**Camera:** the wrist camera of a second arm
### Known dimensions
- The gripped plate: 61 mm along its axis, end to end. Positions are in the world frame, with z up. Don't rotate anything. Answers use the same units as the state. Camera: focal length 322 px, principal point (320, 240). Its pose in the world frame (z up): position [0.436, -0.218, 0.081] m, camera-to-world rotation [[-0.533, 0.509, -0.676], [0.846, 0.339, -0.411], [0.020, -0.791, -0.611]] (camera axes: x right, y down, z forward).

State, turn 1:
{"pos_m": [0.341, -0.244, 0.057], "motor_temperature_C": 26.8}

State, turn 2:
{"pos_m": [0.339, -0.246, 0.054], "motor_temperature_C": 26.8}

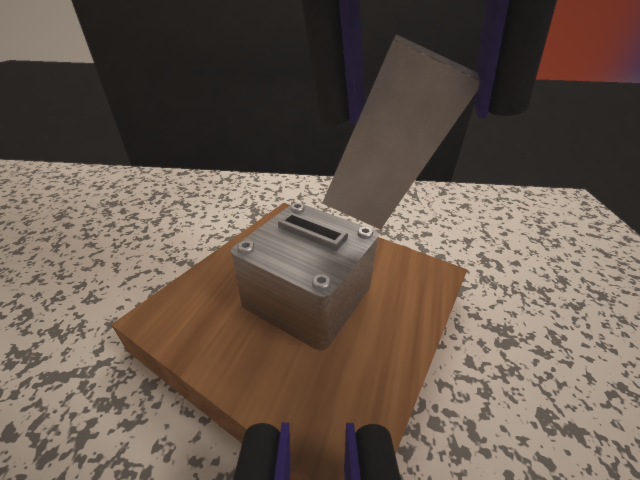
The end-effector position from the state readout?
[0.339, -0.246, 0.054]
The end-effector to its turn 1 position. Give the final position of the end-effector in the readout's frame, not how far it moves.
[0.341, -0.244, 0.057]
